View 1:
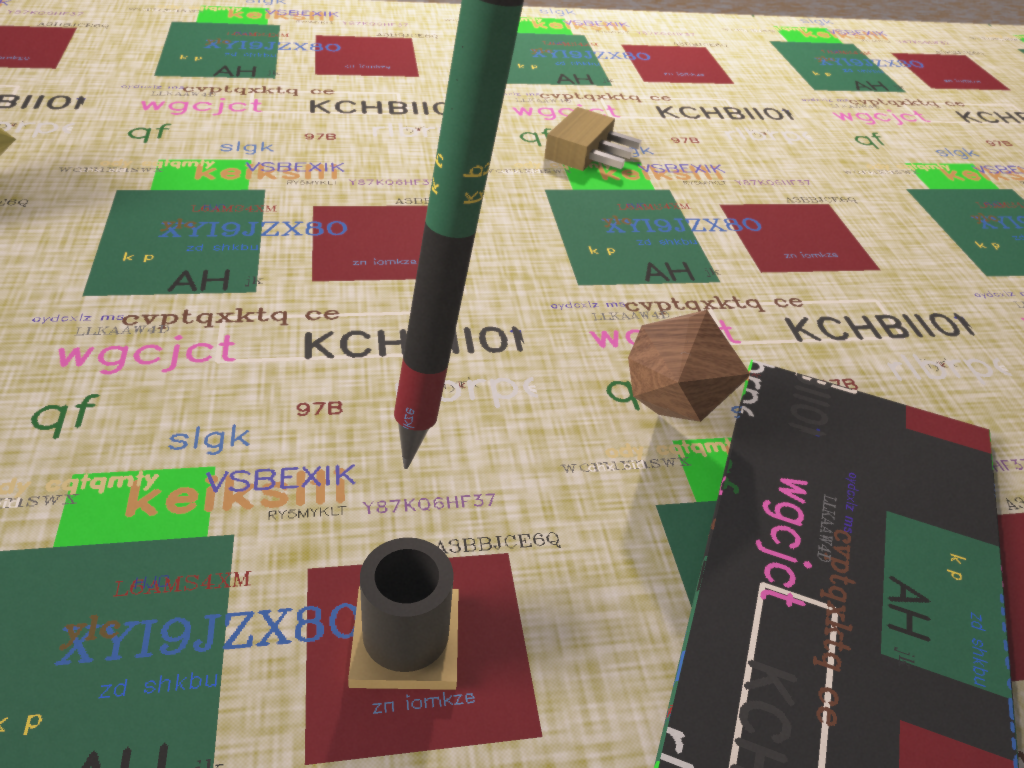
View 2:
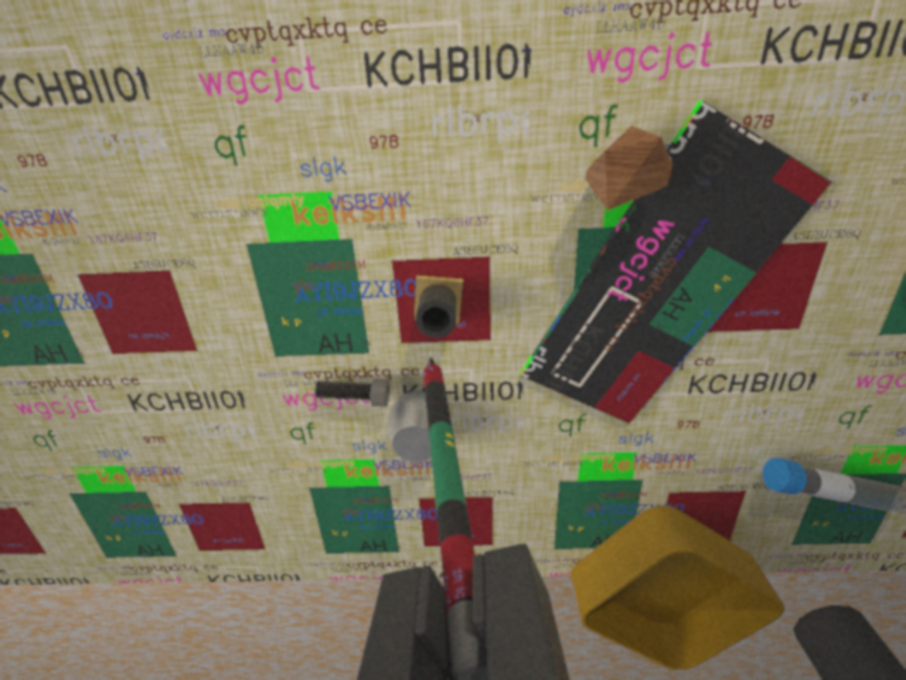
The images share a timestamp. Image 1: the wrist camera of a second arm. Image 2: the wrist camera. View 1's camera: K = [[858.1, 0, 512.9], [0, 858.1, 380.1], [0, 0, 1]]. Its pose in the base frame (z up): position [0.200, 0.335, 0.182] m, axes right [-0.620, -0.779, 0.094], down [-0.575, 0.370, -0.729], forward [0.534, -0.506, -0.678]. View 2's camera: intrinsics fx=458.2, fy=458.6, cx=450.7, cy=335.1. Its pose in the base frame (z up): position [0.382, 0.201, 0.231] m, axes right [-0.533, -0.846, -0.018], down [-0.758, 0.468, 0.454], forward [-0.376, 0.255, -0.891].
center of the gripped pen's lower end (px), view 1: (405, 467)
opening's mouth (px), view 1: (406, 575)
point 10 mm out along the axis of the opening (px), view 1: (407, 550)
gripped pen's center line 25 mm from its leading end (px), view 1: (422, 376)
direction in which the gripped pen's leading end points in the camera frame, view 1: [-0.21, 0.76, 0.62]
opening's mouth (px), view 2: (435, 319)
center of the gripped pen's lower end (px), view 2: (430, 357)
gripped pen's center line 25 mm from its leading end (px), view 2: (434, 384)
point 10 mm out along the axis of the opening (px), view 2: (435, 327)
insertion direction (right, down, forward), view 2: [0.02, -0.45, 0.89]
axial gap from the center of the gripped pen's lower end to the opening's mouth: 40.1 mm
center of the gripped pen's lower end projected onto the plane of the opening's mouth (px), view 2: (434, 320)
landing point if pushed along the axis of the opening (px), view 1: (404, 577)

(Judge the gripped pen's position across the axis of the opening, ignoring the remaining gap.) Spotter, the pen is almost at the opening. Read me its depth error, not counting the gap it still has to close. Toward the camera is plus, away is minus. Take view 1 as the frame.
+0.7 mm

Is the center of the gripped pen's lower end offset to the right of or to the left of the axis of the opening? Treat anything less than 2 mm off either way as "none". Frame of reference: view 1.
none

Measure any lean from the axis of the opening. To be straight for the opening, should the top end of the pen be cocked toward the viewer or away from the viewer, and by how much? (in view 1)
Toward the viewer, 3°

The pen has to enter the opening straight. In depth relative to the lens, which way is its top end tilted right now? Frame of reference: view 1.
Away from the lens
